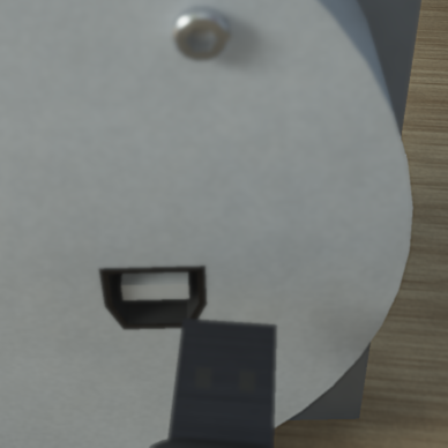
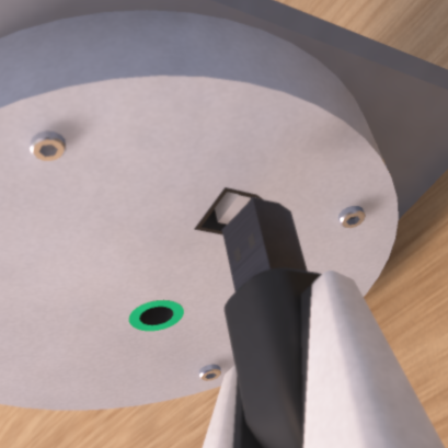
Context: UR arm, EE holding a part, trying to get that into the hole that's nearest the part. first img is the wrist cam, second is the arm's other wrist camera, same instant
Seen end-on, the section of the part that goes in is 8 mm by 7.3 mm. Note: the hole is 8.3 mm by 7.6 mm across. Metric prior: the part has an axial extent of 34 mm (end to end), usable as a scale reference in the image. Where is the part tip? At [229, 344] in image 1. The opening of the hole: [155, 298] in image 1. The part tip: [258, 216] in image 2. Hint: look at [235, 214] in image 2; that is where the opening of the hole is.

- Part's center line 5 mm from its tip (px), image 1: [225, 395]
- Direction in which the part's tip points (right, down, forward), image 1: [0.09, -0.66, 0.75]
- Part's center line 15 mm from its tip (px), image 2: [282, 313]
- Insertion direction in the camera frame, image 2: [-0.24, -0.73, 0.64]
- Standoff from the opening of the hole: 7 mm
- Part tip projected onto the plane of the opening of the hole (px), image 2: [248, 182]
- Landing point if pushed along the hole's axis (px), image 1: [227, 285]

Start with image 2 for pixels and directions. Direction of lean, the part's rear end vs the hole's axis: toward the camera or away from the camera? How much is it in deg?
6° away

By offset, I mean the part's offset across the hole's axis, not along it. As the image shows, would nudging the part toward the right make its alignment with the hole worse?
Yes

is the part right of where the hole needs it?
yes

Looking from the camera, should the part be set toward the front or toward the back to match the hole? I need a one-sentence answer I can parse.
It should be set toward the back.

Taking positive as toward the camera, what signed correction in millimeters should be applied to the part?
-6 mm

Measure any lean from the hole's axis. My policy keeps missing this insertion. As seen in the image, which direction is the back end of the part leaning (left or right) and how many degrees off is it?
Left, 2 degrees

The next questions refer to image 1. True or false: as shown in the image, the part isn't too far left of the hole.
True
